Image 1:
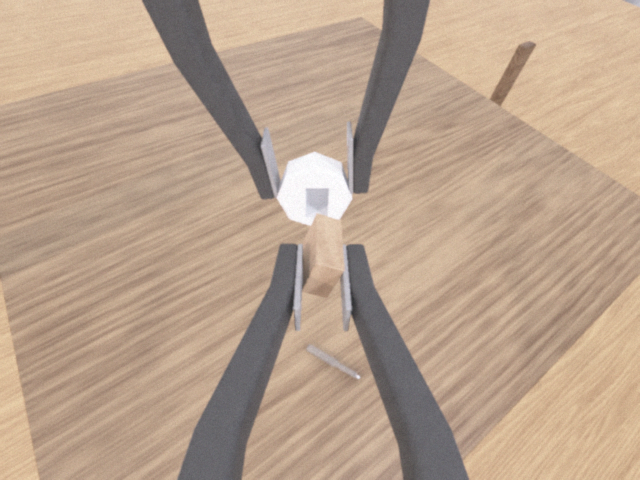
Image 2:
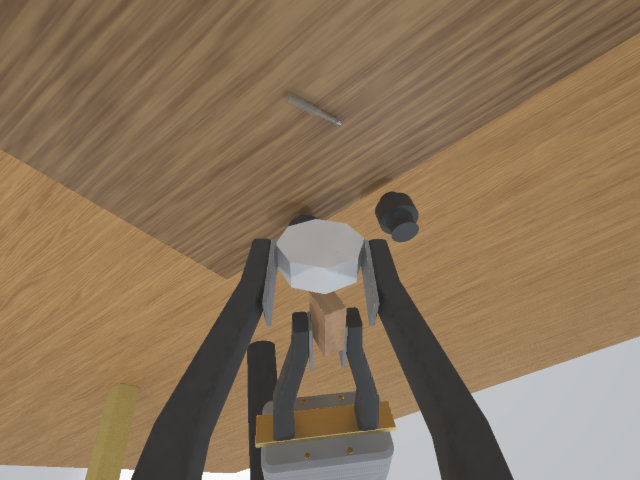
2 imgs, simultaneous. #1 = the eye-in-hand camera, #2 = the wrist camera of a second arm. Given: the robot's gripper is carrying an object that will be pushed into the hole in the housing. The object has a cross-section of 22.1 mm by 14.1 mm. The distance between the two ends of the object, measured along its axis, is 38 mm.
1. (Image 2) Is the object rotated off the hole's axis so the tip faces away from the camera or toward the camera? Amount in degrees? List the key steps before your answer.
Tip at [327, 298]
30 mm back along its center line: [326, 332]
If it were straight, that would be at [326, 332]
The difference has a component of 0.0 px toward the camera
At about 1.2 px/mm, that's 0.0 / 1.2 = 0.0 mm
Its rear end leans asin(0.0 / 30) = 0° that way
=> 0 degrees

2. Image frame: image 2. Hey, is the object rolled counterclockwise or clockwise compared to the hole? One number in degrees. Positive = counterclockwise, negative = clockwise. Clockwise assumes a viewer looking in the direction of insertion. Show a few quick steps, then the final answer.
Across its tip, its midline runs from [316, 302] to [337, 295]
Matched to the hole, that would run from [315, 299] to [338, 298]
So it's rolled about 20° clockwise
=> -20

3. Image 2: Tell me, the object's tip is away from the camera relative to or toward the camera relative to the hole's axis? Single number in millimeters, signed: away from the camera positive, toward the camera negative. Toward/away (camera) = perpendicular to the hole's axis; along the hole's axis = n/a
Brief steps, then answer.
Image 2: tip at [327, 298], hole at [322, 264]
Image 1: tip at [321, 230], hole at [316, 203]
Let g be the gap along the axis, d the offset away from image 2's camera, and s the offset to the right in image 2
s ≈ 2.8 mm
In image 2 it looks 20.4 mm out along the axis: 0.79 g - 0.61 d + 0.01 s = 20.4
In image 1 it looks 15.2 mm out along the axis: 0.58 g + 0.81 d - 0.1 s = 15.2
Solving: g = 26.1 mm, d = 0.4 mm
=> 0.4

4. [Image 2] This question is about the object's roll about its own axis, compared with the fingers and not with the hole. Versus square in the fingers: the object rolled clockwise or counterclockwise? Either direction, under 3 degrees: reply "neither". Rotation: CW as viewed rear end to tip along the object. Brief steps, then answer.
Across its tip, its midline runs from [316, 302] to [337, 295]
Square in the fingers, that would run from [315, 299] to [338, 298]
So it's rolled about 20° clockwise
=> Clockwise

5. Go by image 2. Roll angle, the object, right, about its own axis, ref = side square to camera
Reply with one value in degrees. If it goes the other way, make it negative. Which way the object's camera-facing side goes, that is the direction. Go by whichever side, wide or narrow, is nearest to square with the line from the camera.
28
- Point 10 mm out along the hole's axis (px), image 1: [316, 213]
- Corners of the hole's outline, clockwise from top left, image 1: [304, 187], [329, 188], [328, 218], [305, 217]
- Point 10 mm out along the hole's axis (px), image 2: [322, 278]
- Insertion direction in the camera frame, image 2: [0.00, -0.84, -0.55]
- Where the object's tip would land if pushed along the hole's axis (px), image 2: [327, 264]
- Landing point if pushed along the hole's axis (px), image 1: [321, 203]
